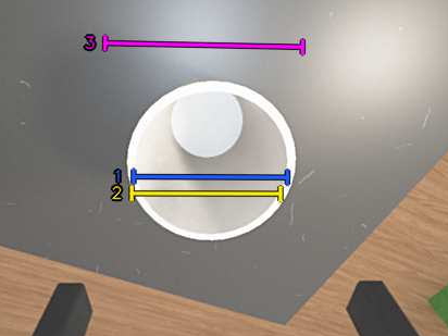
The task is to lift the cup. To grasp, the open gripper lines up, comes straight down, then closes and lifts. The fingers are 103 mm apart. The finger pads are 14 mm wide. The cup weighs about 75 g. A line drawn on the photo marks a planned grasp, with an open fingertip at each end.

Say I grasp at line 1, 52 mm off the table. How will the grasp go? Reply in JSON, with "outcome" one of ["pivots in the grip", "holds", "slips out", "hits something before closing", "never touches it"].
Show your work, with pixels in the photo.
Open fingertips: [133, 176] and [287, 177]
Way in: clear.
The fingers overlap it by 40 mm from their tips.
Width at the pads: 77 mm
Once gripped, the pads press on it about 20° from head-on.
Weight: about 75 g
Center of mass: [208, 140], 22 mm horizontally from the middle of where it's gripped
The pads can hold that.
Answer: {"outcome": "holds"}
